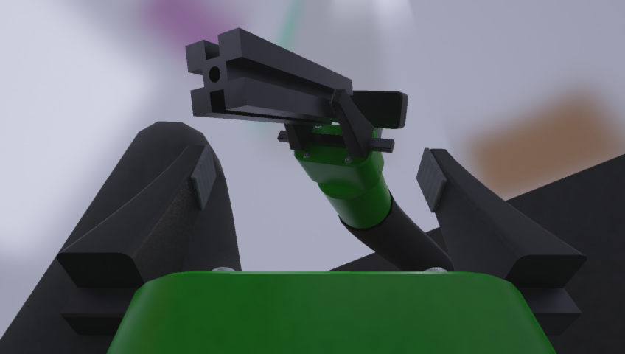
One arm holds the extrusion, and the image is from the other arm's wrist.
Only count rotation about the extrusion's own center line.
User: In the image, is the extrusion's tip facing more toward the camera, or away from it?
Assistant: toward

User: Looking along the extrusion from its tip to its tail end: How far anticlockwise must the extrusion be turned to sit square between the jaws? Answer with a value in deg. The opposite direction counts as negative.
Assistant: -10.5
